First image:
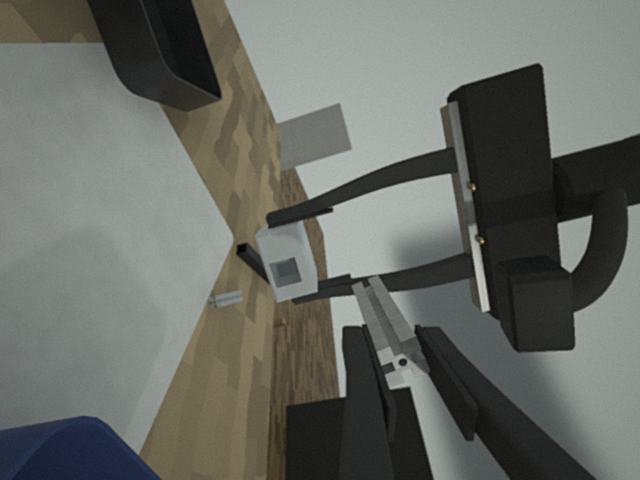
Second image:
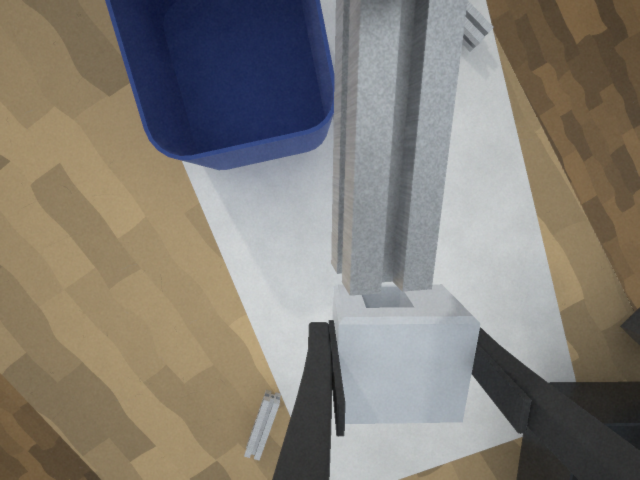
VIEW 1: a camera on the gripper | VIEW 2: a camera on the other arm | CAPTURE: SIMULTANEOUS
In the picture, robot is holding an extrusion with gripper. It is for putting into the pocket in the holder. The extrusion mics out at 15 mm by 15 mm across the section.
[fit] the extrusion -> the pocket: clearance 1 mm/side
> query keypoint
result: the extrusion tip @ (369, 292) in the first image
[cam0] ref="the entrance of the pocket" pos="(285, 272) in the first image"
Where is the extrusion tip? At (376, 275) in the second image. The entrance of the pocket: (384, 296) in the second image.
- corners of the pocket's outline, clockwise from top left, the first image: (268, 263), (294, 256), (302, 281), (276, 288)
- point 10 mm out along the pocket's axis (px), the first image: (284, 278)
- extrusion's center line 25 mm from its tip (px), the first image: (379, 313)
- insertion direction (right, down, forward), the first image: [-0.02, -0.22, 0.98]
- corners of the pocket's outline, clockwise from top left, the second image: (358, 286), (400, 286), (414, 307), (366, 307)
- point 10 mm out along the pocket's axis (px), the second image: (386, 271)
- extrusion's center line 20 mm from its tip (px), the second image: (383, 171)
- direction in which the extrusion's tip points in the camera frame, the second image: [-0.01, 0.96, 0.28]
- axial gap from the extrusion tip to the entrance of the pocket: 28.3 mm
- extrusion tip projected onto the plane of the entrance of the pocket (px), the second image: (368, 392)
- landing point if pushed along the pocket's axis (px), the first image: (361, 274)
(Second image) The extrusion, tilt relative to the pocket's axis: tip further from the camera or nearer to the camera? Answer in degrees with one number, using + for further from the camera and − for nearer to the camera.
0.0
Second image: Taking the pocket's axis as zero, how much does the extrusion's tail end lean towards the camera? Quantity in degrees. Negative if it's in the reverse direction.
0.0
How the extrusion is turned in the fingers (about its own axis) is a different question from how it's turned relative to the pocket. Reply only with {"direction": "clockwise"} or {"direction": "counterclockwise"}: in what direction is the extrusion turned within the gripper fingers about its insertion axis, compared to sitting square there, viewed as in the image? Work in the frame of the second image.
{"direction": "counterclockwise"}
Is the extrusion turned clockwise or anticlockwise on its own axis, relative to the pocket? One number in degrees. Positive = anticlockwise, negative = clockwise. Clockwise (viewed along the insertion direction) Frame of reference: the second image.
8.6
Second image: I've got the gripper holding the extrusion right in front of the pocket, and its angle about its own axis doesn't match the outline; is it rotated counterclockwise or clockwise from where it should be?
It's rotated 8.6° counterclockwise from where it should be.
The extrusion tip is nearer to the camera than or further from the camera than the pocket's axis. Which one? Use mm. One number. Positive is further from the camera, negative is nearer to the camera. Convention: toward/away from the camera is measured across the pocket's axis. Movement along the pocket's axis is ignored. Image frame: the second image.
-48.2
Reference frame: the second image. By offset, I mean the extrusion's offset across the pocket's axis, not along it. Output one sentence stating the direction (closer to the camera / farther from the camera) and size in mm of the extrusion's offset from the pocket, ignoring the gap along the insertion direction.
The extrusion is 48.2 mm closer to the camera.
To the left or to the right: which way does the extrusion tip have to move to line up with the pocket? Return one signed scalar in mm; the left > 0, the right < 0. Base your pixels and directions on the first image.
47.8
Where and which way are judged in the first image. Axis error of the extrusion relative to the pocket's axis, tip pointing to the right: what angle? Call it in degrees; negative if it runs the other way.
0.0
